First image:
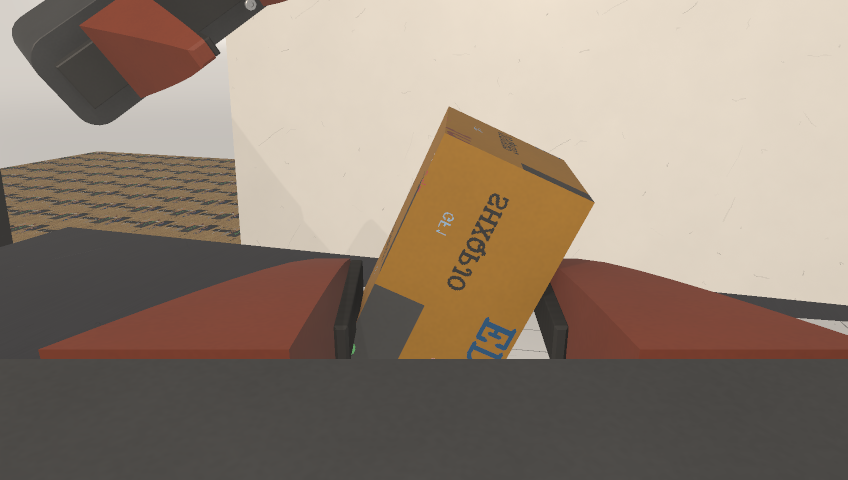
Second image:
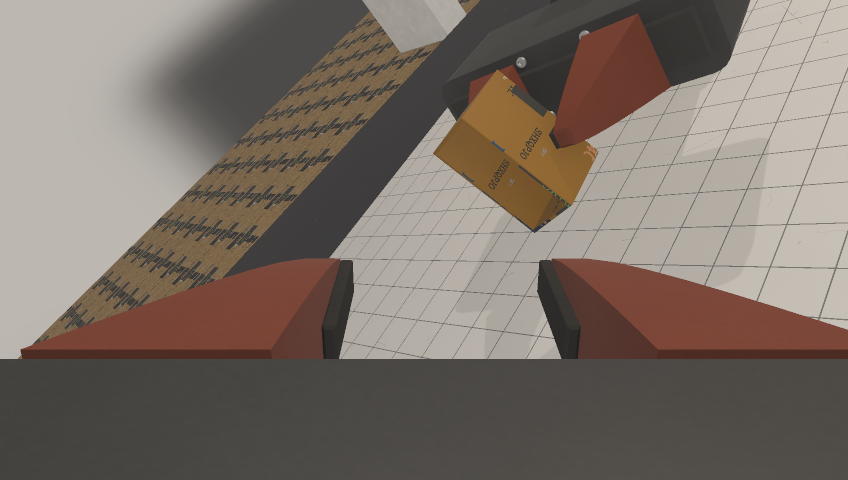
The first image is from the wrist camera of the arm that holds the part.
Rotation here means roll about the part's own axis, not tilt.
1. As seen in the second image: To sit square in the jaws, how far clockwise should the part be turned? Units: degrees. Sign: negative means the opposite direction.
+24.4

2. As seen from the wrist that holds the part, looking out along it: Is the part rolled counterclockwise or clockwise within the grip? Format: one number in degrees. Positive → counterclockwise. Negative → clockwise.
-24.4

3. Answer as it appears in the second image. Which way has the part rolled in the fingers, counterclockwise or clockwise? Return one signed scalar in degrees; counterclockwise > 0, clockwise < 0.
+24.4

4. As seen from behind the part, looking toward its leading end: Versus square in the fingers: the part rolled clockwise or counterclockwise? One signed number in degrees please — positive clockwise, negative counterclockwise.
+24.4
